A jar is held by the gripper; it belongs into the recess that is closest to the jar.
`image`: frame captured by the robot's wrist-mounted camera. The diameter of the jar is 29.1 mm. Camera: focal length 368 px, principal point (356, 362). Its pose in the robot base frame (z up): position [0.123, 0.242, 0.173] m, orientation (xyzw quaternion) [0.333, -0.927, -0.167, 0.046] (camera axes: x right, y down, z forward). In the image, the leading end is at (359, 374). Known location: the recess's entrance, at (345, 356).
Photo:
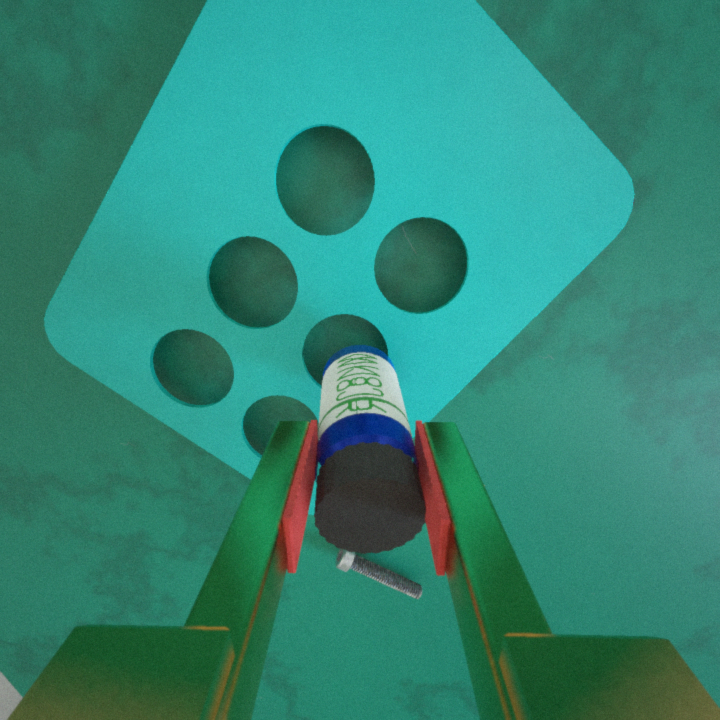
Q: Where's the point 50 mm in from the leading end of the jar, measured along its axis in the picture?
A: (366, 464)
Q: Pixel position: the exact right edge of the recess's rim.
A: (387, 361)
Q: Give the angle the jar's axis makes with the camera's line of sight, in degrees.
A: 31 degrees
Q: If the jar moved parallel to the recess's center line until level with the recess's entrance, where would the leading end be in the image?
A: (359, 366)
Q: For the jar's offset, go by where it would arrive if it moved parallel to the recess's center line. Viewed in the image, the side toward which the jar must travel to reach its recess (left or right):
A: Left
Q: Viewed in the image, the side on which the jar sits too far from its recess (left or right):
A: Right
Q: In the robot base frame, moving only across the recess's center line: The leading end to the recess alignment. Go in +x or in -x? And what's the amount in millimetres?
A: +x, 7.6 mm
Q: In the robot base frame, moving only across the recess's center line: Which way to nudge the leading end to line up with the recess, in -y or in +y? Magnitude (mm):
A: +y, 0.6 mm
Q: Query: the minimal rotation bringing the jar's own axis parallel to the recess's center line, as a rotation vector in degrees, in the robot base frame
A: [5, 9, 0]
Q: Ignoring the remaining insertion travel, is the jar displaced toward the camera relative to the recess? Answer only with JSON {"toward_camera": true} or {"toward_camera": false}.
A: {"toward_camera": false}
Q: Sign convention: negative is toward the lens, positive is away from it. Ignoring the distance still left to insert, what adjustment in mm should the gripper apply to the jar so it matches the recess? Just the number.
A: -3.6
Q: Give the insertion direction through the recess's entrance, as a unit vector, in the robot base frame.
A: [0.00, 0.00, -1.00]
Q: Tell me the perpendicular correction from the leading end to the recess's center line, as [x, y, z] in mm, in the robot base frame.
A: [7.6, 0.6, 0.0]
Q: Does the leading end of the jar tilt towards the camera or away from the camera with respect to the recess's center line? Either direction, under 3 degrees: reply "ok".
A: Towards
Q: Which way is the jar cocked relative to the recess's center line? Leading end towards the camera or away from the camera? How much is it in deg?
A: Towards, 9 degrees
